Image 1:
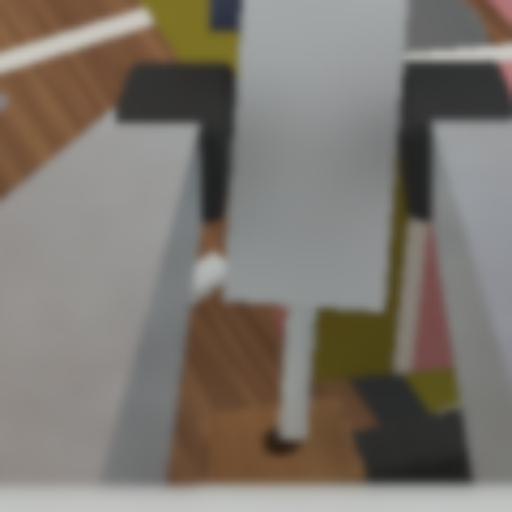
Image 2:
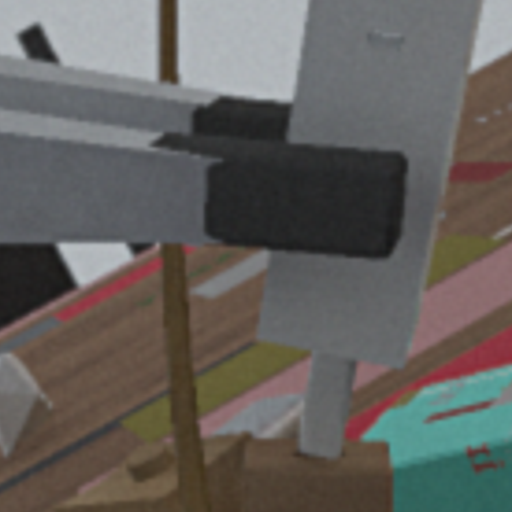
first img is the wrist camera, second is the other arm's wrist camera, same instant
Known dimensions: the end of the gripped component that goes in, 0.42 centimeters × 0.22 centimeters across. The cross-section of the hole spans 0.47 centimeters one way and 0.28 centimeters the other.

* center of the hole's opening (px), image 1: (280, 440)
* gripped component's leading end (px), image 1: (292, 432)
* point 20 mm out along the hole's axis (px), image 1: (256, 209)
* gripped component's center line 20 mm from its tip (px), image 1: (310, 188)
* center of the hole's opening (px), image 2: (317, 453)
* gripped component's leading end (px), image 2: (318, 451)
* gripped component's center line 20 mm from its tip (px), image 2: (355, 243)
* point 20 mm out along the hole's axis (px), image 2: (318, 235)
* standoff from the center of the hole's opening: 1 mm
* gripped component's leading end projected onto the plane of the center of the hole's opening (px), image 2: (318, 456)
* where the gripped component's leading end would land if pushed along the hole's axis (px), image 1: (293, 438)
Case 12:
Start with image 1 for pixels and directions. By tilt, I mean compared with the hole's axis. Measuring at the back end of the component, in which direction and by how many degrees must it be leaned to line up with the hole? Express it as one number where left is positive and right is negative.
+10°
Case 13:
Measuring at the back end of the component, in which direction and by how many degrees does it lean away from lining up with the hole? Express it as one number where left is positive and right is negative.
-10°
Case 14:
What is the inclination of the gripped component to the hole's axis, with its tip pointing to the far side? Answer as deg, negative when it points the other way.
-10
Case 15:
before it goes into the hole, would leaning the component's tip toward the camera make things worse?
yes
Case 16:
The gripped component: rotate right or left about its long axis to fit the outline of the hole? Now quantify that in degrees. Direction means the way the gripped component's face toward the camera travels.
8° right
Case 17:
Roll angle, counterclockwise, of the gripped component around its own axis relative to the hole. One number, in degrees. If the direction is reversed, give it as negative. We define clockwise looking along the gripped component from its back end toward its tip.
-8
